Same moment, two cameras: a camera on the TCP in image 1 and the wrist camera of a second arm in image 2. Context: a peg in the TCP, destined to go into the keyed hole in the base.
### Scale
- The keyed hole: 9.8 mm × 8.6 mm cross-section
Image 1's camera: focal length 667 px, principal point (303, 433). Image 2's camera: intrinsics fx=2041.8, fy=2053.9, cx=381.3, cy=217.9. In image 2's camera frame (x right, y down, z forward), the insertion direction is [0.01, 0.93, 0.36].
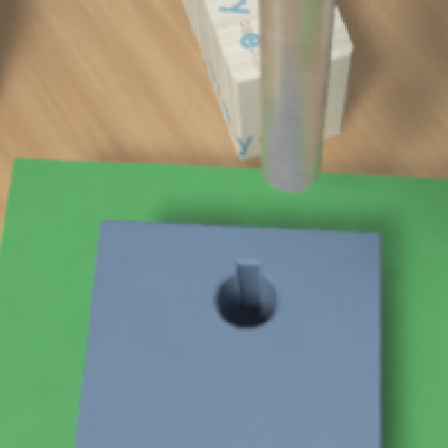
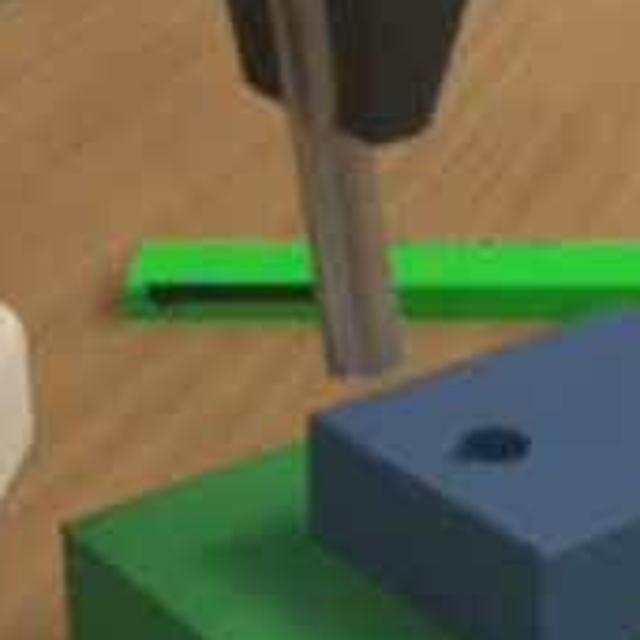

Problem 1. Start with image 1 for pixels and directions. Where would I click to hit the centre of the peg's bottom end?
(291, 168)
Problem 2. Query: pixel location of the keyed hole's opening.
(247, 298)
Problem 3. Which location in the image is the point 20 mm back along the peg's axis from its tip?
(296, 19)
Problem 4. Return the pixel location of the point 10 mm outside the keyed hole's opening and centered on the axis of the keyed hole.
(243, 263)
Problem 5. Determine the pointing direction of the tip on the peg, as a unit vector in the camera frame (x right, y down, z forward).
[-0.04, 0.39, 0.92]
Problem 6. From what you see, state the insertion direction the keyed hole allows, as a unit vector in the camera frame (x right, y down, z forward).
[-0.04, 0.25, 0.97]
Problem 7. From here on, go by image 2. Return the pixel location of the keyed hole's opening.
(489, 443)
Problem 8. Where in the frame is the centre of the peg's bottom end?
(369, 359)
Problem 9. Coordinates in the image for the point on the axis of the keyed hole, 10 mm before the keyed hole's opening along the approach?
(491, 361)
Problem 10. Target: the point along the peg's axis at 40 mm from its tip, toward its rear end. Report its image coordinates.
(319, 10)
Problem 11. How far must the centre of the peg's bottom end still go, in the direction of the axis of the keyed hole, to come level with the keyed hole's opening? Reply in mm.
11.9 mm
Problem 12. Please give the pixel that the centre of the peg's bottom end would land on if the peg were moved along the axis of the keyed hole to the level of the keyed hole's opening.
(370, 458)
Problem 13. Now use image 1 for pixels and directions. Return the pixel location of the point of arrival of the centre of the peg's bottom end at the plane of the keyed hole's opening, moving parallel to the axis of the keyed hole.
(289, 220)
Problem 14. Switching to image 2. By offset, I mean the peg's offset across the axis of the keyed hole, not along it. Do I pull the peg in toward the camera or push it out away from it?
Push it out away from the camera, 3.7 mm.
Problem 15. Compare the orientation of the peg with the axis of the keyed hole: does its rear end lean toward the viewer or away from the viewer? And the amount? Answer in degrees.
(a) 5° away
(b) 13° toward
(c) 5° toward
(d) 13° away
c
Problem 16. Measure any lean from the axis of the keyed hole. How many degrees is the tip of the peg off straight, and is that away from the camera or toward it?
5°, away from the camera
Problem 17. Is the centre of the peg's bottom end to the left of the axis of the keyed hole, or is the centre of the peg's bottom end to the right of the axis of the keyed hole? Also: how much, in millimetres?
left, 13.2 mm
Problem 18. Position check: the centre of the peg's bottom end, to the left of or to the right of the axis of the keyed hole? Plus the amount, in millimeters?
left, 13.2 mm
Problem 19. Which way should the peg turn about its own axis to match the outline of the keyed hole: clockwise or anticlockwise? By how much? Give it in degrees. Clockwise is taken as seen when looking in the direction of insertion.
clockwise, 2°
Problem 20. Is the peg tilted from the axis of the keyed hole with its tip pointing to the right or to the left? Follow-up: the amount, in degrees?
right, 6°
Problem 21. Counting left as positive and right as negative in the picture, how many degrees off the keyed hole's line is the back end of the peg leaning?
6°
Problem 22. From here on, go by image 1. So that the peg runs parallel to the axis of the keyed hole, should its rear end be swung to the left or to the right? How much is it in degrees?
left, 1°
